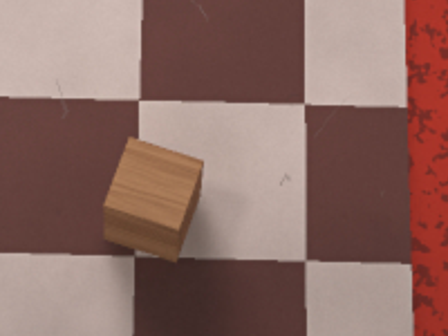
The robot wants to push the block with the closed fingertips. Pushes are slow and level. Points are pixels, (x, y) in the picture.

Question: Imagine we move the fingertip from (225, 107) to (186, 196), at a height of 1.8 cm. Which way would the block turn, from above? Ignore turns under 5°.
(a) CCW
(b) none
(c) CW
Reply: c
